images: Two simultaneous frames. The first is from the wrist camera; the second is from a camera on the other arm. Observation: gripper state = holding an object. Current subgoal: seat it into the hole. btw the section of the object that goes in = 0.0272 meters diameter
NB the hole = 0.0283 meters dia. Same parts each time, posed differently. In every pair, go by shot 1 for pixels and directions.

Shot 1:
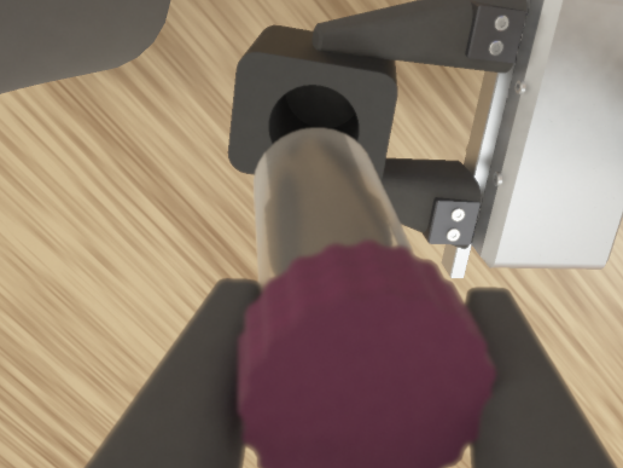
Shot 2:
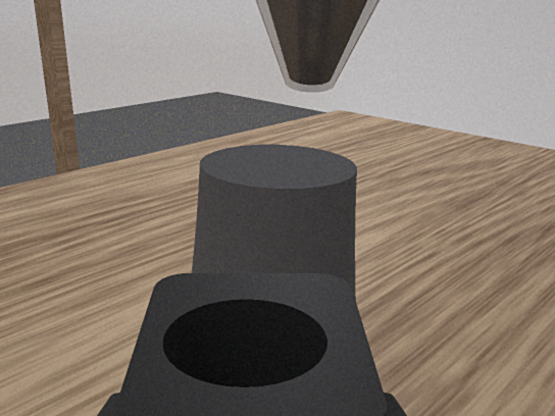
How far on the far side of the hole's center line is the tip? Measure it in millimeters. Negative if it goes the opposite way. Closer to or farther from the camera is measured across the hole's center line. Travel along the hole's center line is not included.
-9.1

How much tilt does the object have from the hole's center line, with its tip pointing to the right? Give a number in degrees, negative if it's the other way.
-10

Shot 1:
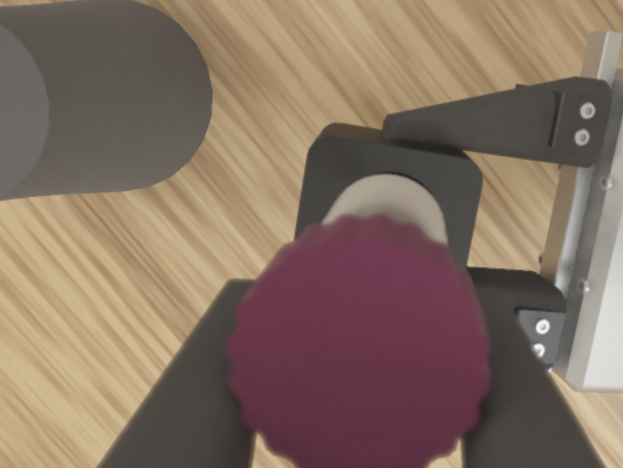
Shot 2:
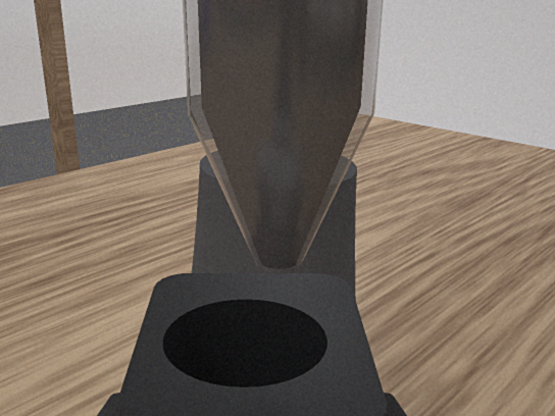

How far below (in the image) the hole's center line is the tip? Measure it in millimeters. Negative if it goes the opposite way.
-5.6

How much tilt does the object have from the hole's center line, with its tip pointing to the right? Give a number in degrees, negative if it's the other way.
4

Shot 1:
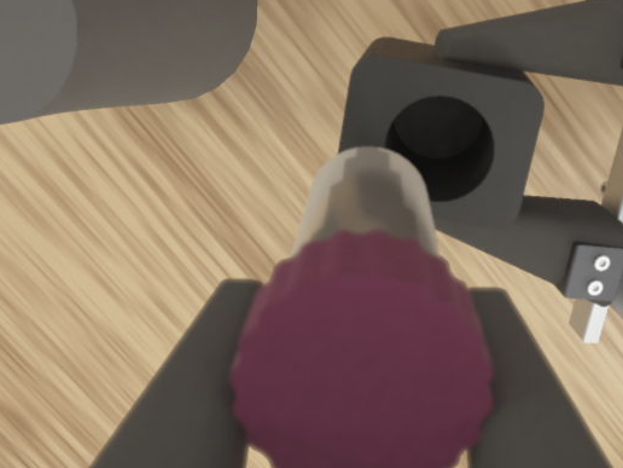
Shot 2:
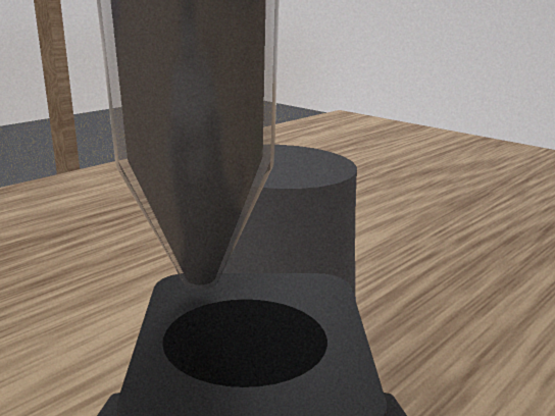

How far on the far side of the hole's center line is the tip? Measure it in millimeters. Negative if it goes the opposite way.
8.1

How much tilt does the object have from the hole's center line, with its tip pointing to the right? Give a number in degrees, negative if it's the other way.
-4

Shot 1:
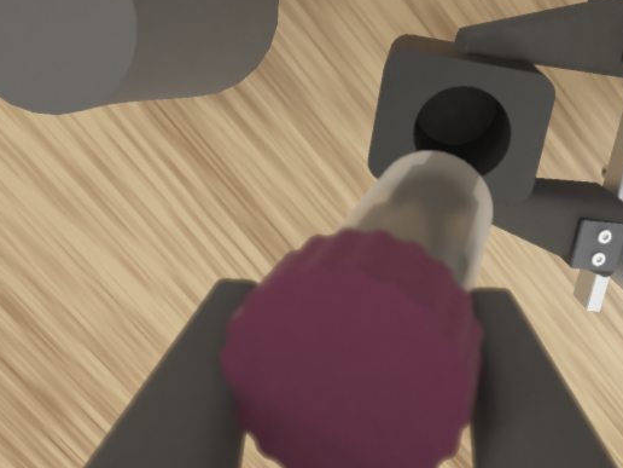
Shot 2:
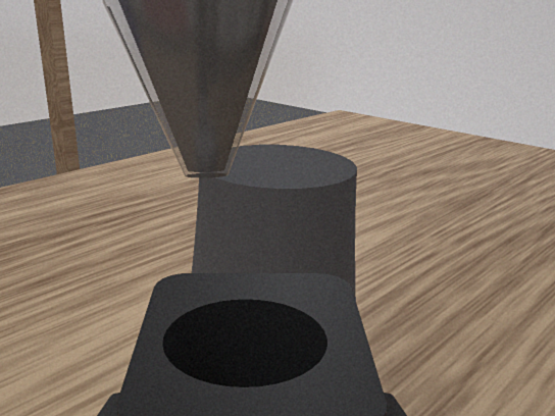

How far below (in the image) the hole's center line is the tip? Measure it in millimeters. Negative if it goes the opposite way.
5.2

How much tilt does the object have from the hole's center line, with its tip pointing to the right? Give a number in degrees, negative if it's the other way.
10

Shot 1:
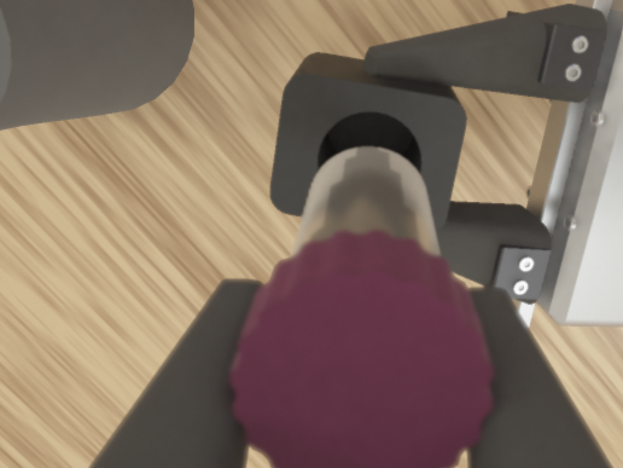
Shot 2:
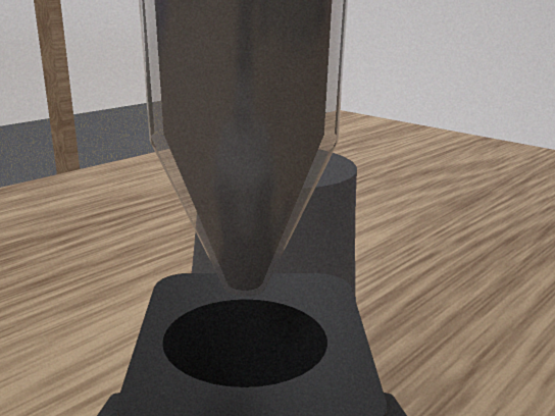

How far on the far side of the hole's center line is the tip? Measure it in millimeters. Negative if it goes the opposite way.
0.0

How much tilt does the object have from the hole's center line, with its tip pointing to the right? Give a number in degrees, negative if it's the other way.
0

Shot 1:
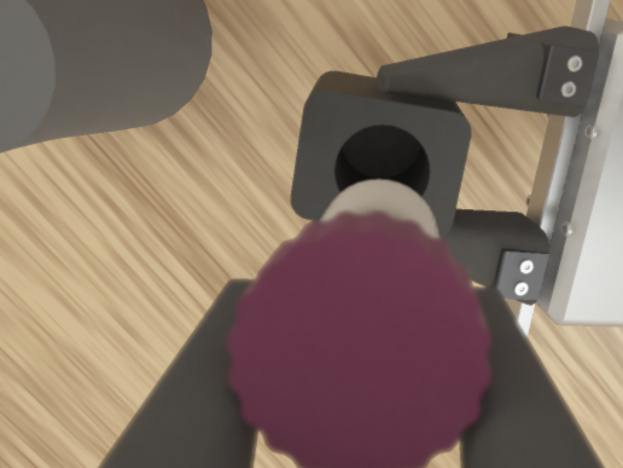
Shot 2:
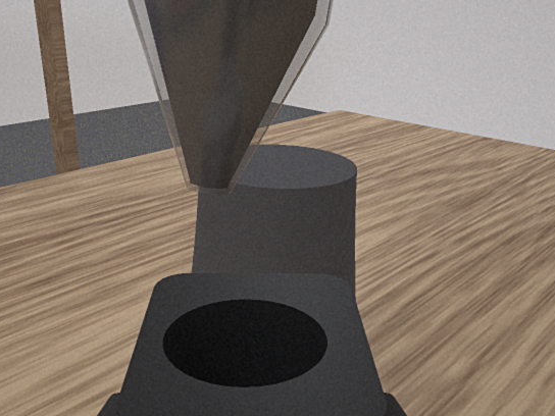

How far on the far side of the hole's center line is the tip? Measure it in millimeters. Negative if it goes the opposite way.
5.4

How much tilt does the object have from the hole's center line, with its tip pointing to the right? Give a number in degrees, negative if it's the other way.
2
